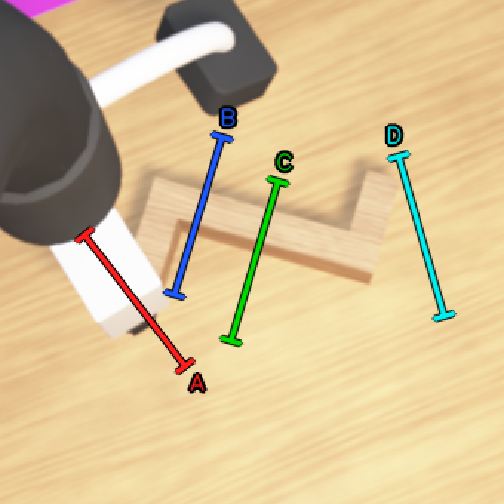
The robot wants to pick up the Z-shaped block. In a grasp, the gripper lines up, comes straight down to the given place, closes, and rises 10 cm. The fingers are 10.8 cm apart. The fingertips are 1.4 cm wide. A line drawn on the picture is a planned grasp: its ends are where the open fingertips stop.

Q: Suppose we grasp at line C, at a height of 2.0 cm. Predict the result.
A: It's held firmly, and lifts cleanly.
